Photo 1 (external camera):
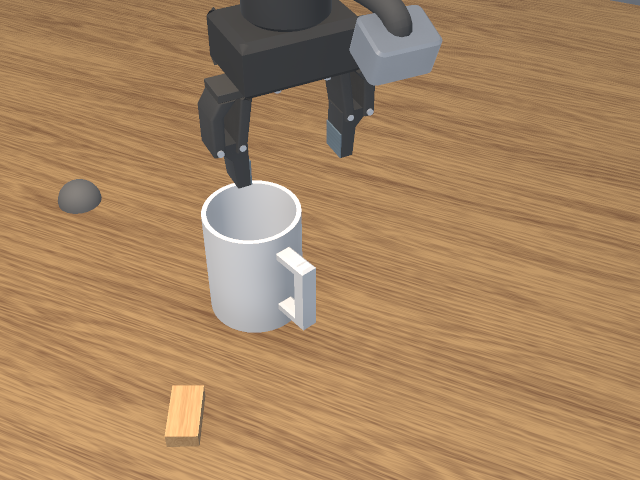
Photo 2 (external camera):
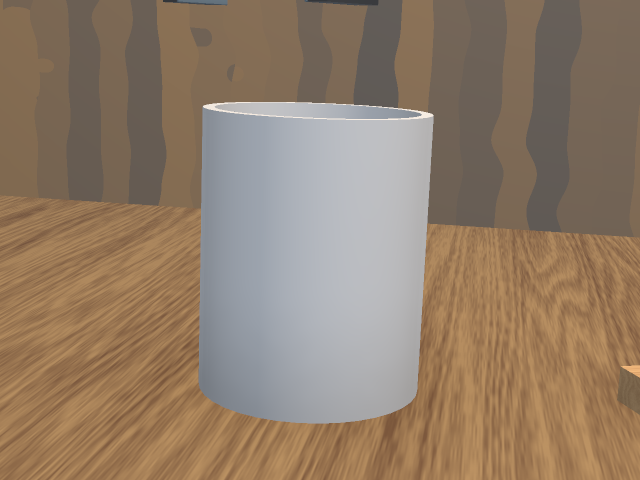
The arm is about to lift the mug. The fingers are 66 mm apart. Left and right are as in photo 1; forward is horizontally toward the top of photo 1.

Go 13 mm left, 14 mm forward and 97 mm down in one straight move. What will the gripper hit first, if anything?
The mug
